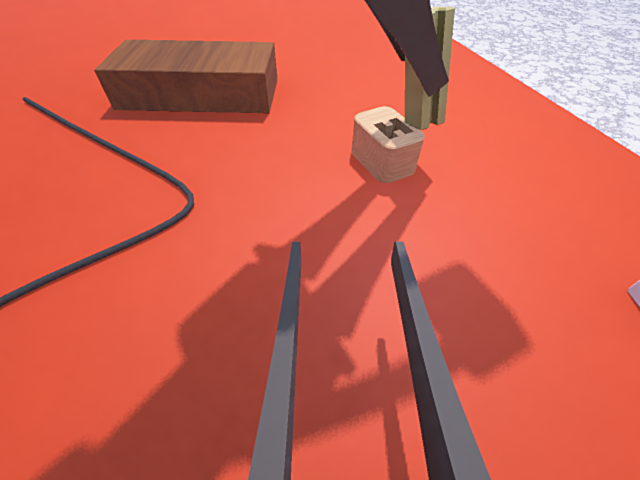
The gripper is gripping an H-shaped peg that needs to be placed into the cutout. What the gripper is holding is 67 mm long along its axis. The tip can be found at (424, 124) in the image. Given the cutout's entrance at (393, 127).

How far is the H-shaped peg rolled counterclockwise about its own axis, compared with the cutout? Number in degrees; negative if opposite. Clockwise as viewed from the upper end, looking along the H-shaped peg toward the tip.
-3

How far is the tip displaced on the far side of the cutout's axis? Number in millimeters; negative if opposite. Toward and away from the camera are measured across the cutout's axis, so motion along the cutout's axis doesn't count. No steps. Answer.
6.6

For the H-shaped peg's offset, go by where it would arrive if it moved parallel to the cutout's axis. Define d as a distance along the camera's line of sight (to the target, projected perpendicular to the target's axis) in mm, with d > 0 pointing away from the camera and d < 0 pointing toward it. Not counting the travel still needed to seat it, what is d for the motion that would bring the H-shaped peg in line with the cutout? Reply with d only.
-6.6

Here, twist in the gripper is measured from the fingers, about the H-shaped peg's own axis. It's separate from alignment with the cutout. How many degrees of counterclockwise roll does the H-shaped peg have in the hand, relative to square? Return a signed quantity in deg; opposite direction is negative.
1

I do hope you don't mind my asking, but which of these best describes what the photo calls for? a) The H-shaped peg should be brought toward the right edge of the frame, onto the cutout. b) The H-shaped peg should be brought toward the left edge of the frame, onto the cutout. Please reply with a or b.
b

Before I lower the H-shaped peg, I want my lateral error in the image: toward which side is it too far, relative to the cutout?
The right.

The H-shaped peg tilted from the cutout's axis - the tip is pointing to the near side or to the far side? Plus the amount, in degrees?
10° to the near side

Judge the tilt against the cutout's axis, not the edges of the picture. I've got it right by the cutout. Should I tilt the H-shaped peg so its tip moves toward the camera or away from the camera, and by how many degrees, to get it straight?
Tip away from the camera, 10°

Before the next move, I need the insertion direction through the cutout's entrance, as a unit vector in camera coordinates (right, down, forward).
[-0.01, 0.63, 0.77]

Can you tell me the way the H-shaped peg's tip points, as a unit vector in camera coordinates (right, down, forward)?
[0.14, 0.78, 0.61]

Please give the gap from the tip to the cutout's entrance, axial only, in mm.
2.7

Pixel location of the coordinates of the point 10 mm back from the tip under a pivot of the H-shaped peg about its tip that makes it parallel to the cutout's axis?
(427, 110)

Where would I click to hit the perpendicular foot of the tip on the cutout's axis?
(394, 124)

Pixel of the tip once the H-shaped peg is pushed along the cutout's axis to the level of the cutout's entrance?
(423, 127)

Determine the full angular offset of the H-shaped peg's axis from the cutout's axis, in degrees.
15
